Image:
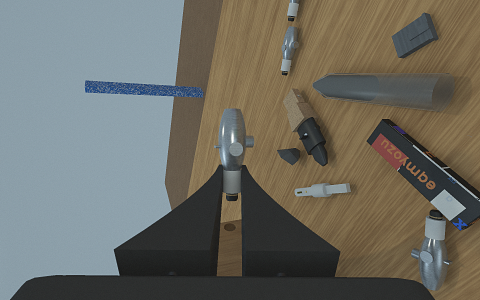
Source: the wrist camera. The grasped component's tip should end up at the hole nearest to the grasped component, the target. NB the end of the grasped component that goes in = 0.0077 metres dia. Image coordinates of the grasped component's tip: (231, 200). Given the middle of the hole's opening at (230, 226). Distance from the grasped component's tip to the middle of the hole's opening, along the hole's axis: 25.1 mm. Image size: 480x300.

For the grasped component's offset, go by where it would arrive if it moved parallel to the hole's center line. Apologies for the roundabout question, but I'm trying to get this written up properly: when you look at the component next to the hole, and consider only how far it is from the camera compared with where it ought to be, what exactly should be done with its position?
Move it farther from the camera

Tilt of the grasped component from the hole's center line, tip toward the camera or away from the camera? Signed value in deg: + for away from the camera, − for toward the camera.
-21.9

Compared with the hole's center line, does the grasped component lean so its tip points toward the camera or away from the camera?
toward

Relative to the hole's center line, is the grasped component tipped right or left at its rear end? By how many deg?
0.0°

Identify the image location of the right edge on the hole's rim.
(235, 226)

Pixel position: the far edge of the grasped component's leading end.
(231, 199)

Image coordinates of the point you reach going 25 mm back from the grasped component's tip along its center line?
(232, 161)

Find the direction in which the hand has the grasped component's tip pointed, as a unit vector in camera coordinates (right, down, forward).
[-0.01, 1.00, 0.04]

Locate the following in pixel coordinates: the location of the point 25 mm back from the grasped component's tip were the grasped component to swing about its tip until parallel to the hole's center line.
(232, 165)

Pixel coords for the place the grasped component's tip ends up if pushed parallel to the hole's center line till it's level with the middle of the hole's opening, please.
(231, 230)

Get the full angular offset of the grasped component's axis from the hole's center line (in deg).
21.9°
